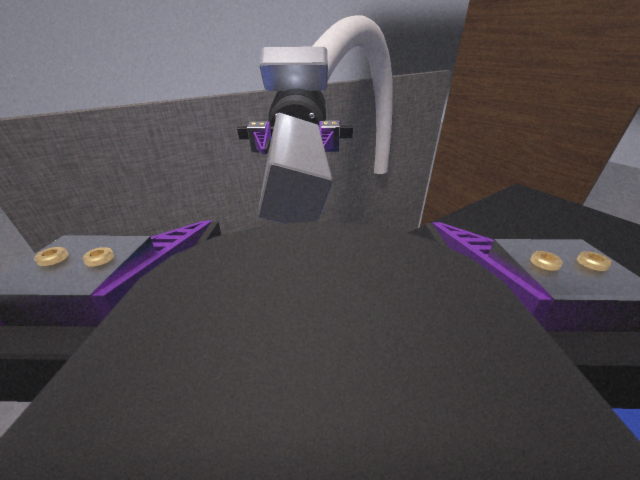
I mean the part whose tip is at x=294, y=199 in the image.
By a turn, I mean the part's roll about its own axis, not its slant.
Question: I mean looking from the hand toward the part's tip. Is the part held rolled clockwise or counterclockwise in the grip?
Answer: counterclockwise
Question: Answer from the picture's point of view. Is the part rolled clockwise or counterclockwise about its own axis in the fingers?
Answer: clockwise
